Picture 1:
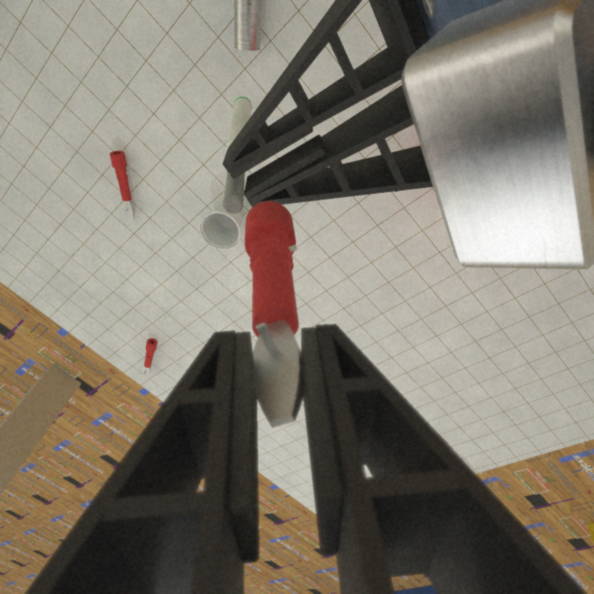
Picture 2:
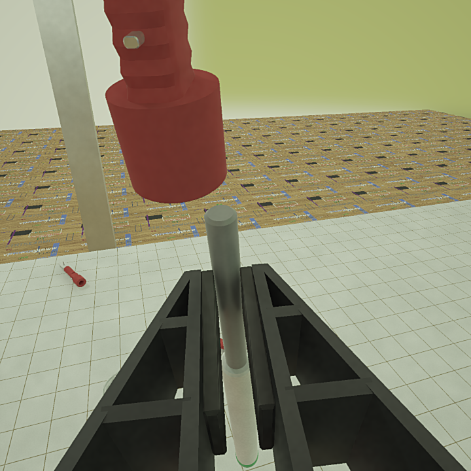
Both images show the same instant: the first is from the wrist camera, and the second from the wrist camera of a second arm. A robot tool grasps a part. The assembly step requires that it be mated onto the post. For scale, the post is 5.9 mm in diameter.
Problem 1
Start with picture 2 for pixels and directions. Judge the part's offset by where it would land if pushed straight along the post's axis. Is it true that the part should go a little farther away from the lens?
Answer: Yes
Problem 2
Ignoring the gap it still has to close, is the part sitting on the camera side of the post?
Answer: Yes
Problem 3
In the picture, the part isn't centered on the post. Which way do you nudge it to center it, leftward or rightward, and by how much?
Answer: Rightward, 5.2 mm
